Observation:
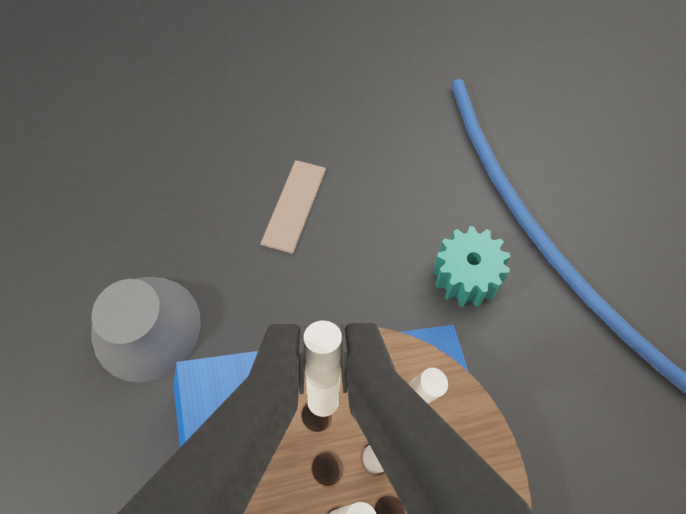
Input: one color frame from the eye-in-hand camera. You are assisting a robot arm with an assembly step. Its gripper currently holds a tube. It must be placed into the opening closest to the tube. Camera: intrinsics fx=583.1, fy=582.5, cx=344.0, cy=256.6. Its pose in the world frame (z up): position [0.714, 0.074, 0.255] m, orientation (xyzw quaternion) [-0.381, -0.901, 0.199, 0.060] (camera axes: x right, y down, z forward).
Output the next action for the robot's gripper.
Tilt the tube's tail end 15° right and 10° toward the bottom of the picture, pivoting on its tip. Shift the tube 3 mm right and 1 mm toward the top of the picture. Then push it straight in.
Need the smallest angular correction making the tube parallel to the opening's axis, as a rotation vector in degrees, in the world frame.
[-17, -3, -4]
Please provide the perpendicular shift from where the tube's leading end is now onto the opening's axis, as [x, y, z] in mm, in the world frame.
[-2.7, 1.6, -1.1]
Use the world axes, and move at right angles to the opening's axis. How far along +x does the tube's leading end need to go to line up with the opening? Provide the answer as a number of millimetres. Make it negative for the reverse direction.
-3
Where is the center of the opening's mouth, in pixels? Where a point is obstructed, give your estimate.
[317, 415]
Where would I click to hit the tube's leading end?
[323, 402]
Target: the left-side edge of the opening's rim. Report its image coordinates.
[302, 414]
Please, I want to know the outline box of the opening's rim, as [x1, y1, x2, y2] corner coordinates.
[302, 399, 332, 431]
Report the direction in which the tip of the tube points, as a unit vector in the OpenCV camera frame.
[-0.02, 0.62, 0.78]
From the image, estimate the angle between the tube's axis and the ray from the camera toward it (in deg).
24°
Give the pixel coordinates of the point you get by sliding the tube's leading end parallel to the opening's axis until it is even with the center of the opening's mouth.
[308, 417]
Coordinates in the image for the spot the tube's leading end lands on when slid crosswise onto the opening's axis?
[333, 400]
